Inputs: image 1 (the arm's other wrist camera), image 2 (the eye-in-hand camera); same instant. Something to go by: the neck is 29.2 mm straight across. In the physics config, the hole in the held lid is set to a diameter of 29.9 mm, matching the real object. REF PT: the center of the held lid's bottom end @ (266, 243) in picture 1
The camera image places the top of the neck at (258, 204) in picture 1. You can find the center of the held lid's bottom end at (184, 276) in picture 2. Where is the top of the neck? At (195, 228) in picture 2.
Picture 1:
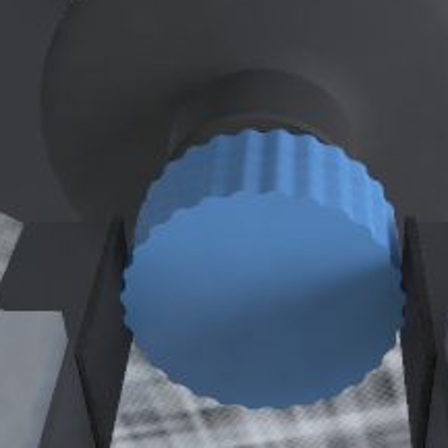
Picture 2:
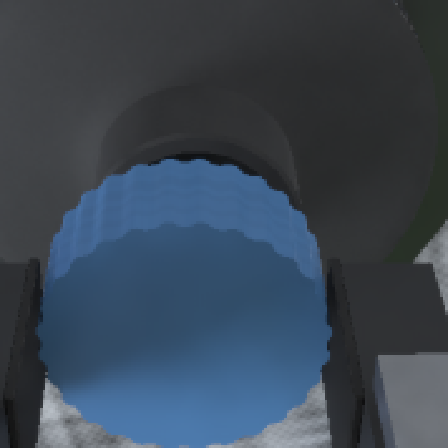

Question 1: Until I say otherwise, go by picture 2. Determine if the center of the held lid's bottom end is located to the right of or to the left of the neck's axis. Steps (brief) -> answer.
Leading end at (184, 276), neck at (195, 228)
Gap along the axis ≈ 10.4 mm
Pushed straight on, it lands at (184, 231)
Its miss has a component of 11.4 px to the left
Scale that way ≈ 7.34 px/mm
Offset = 11.4 / 7.34 = 1.6 mm
=> Left
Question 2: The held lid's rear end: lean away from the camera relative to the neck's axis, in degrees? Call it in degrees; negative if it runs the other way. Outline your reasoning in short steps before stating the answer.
Leading end at (184, 276)
10 mm back along its center line: (184, 324)
If it were straight, that would be at (184, 324)
The difference has a component of 0.0 px nearer to the camera
At about 6.41 px/mm, that's 0.0 / 6.41 = 0.0 mm
Its rear end leans asin(0.0 / 10) = 0° that way
=> 0
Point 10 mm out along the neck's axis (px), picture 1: (255, 245)
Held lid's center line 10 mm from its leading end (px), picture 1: (264, 290)
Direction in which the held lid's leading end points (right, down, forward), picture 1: [0.00, -0.57, 0.82]
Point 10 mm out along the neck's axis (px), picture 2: (196, 270)
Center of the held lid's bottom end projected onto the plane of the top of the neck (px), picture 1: (269, 200)
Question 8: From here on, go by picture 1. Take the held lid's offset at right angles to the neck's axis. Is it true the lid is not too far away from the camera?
Yes
